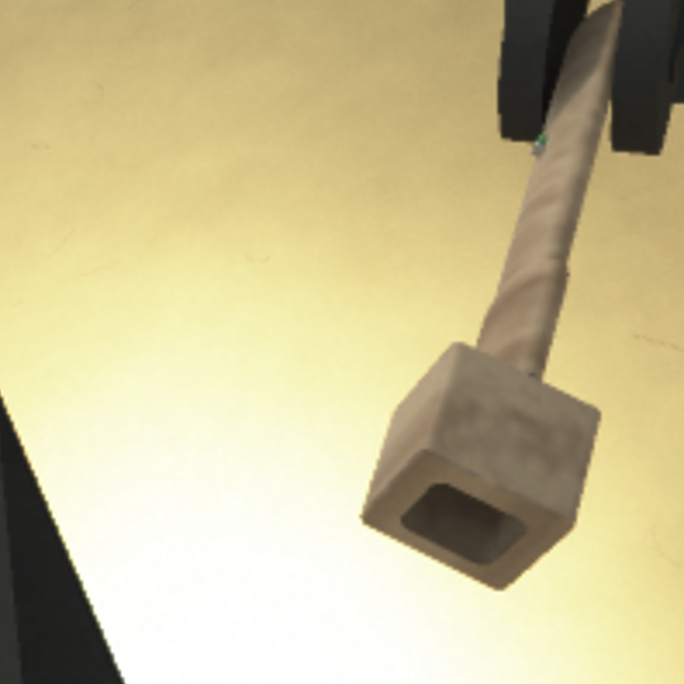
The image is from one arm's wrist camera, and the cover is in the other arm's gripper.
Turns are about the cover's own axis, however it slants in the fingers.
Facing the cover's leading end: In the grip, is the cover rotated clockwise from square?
yes
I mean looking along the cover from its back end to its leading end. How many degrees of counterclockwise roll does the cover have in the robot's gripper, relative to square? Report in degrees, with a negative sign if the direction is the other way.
28
